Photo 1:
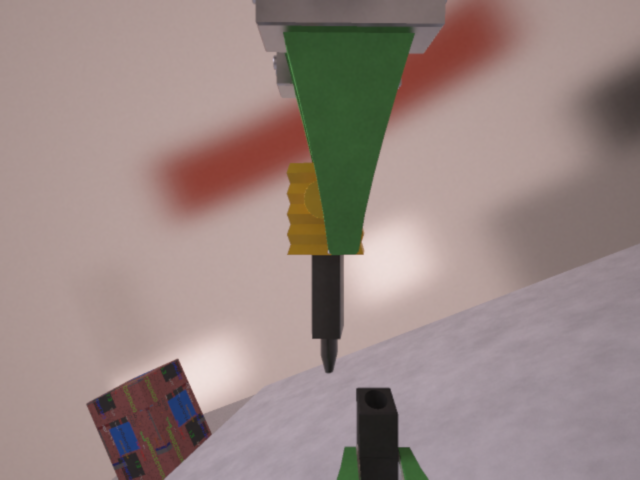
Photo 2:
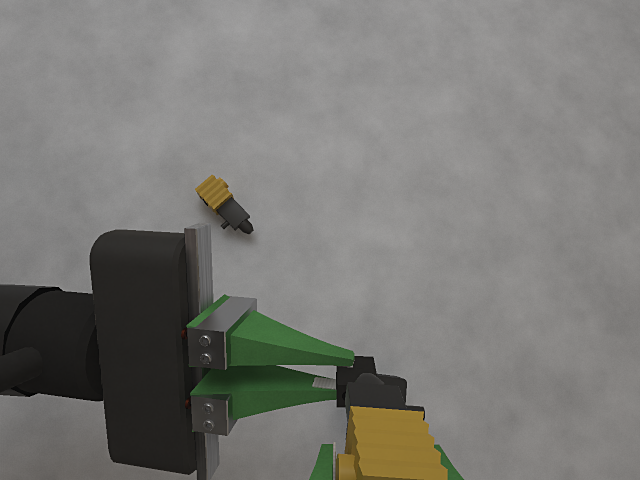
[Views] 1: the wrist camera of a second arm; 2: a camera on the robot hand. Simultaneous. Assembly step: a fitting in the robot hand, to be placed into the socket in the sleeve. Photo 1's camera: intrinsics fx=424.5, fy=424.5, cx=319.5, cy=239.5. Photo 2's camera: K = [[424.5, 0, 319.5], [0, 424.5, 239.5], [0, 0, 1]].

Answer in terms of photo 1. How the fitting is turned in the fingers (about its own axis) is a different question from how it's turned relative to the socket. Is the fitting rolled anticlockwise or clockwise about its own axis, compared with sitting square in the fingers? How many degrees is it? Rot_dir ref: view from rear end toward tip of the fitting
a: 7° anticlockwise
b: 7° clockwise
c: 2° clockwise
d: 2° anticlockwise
b
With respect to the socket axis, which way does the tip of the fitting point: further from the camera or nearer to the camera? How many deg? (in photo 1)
nearer, 3°
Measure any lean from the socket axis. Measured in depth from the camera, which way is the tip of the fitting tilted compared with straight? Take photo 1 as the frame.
Toward the camera
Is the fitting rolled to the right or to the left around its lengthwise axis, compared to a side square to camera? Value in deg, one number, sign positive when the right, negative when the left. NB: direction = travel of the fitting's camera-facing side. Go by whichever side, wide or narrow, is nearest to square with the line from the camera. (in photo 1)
-5
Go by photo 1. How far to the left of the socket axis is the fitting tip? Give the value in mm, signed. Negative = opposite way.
+14
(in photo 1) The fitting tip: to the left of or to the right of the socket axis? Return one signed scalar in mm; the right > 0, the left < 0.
-14
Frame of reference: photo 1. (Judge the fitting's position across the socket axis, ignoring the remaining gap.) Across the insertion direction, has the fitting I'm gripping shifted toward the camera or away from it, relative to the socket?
It has shifted away from the camera.
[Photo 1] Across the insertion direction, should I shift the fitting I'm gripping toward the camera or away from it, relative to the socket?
I should shift it toward the camera.
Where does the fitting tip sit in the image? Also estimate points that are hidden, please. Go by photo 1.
(329, 370)
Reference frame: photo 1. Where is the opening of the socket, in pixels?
(375, 399)
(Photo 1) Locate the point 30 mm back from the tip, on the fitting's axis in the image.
(328, 270)
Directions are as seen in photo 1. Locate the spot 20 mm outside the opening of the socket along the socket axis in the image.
(375, 332)
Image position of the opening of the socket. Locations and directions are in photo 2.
(357, 396)
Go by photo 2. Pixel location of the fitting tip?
(367, 376)
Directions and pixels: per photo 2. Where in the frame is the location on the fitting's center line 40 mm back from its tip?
(385, 451)
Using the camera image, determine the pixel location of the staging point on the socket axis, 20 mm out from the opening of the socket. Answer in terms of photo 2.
(360, 428)
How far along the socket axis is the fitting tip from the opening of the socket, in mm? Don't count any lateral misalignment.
8 mm
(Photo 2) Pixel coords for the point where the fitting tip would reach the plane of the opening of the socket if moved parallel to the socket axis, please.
(366, 365)
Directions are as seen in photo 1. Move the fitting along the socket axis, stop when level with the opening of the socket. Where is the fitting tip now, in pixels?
(329, 394)
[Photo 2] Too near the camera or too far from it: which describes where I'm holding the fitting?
Too near the camera.
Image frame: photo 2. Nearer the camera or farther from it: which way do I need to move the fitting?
Farther from it.
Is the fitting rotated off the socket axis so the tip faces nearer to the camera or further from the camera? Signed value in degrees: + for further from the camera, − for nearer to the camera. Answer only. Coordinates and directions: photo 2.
-1
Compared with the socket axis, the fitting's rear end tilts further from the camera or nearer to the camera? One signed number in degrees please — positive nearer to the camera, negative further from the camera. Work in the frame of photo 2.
-1
